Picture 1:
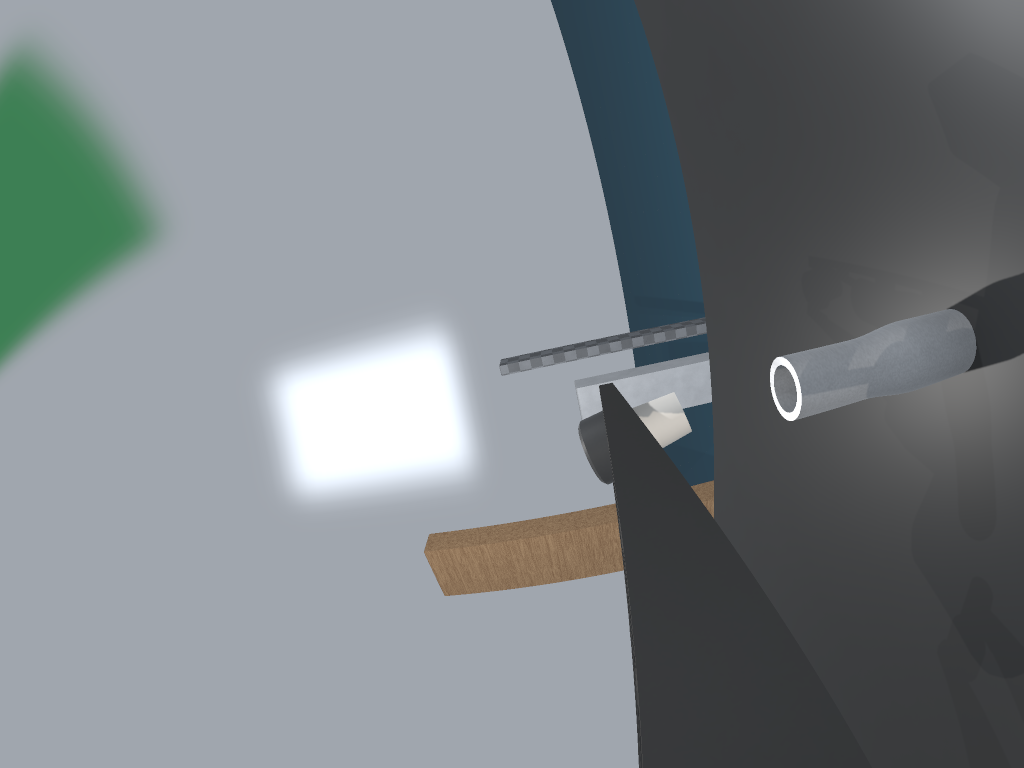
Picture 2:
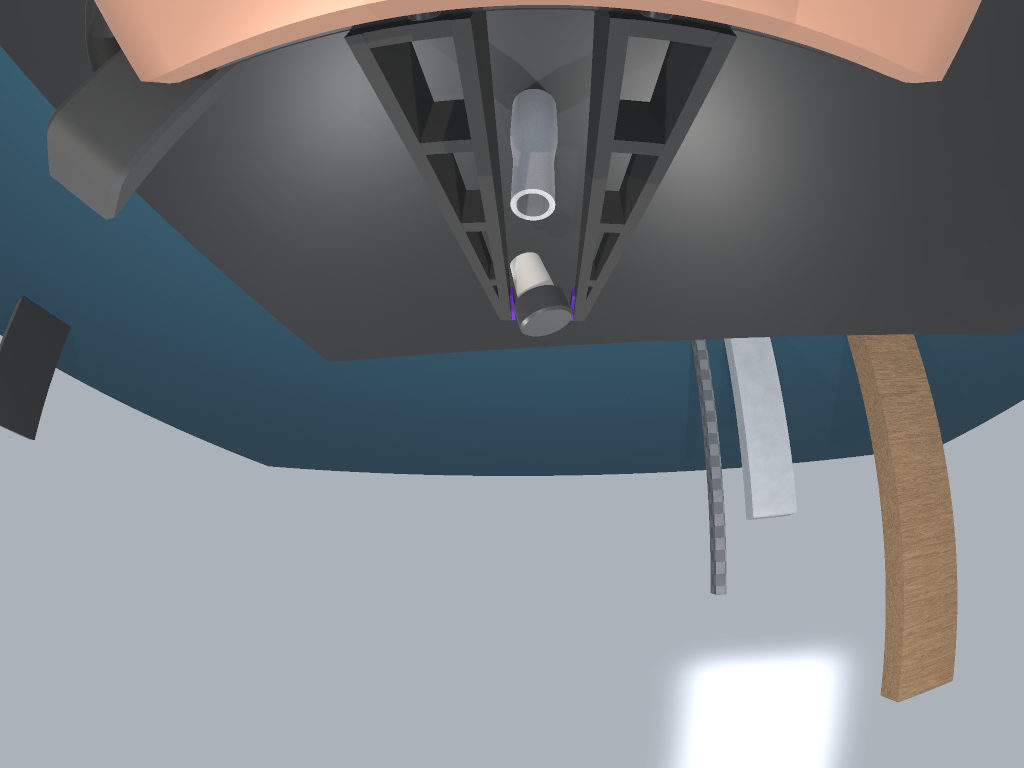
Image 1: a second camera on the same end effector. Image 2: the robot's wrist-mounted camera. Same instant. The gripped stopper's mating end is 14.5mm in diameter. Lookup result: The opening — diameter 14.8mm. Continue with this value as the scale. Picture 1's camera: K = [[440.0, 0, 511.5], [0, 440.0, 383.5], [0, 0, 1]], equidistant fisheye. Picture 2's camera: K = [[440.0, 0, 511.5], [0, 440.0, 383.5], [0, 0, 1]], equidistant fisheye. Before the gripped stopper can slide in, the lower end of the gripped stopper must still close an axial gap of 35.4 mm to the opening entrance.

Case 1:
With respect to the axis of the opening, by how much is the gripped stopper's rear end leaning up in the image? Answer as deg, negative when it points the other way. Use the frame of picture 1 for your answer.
-13
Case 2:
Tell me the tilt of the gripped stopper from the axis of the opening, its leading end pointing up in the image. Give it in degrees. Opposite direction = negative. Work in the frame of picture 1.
13
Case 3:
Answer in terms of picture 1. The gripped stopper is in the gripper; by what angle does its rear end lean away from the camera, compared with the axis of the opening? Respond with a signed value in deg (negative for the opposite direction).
13
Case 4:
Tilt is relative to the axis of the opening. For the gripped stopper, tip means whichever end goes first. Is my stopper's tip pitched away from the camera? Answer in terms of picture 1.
No.
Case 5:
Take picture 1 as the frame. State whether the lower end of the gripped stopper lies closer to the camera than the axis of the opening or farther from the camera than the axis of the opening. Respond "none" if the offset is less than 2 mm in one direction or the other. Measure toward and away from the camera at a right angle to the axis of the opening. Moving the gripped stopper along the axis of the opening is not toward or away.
closer
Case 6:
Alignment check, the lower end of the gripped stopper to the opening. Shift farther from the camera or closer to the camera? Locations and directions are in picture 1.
farther
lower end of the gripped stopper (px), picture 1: (683, 411)
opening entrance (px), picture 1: (784, 389)
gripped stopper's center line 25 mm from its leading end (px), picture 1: (604, 448)
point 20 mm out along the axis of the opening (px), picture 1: (728, 403)
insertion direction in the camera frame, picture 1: [0.97, -0.20, -0.12]
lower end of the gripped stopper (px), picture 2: (525, 262)
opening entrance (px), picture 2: (532, 205)
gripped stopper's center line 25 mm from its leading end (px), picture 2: (544, 314)
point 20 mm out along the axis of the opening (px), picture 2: (532, 237)
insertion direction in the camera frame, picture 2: [0.04, -0.92, 0.39]
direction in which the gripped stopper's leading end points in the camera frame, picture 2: [-0.27, -0.90, 0.35]
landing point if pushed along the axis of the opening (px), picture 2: (526, 201)
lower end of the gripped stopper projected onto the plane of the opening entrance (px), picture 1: (789, 385)
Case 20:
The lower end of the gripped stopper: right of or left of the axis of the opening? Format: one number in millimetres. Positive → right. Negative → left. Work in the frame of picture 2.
-2.6
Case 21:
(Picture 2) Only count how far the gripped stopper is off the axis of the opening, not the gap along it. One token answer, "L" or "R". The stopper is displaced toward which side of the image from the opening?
L
